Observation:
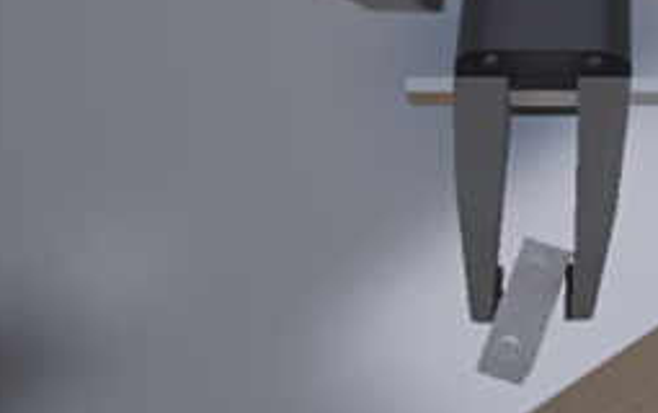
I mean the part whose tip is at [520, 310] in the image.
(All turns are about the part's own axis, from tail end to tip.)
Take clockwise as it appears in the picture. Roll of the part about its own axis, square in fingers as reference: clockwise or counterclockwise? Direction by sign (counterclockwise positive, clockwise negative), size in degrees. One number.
-18

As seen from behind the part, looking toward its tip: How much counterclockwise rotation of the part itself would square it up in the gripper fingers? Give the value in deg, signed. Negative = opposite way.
-18

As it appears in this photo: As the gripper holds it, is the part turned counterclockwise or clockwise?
clockwise
